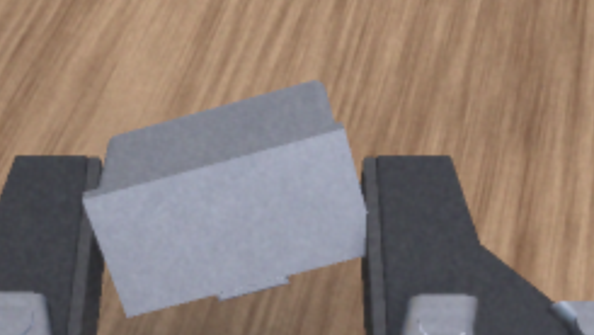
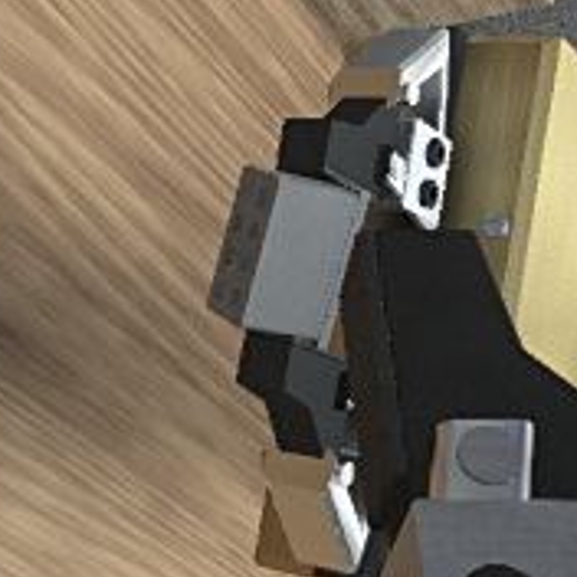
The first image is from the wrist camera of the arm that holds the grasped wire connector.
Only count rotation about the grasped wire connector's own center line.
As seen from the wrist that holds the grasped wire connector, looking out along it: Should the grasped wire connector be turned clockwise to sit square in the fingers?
yes

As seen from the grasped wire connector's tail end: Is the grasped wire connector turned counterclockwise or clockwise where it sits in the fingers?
counterclockwise
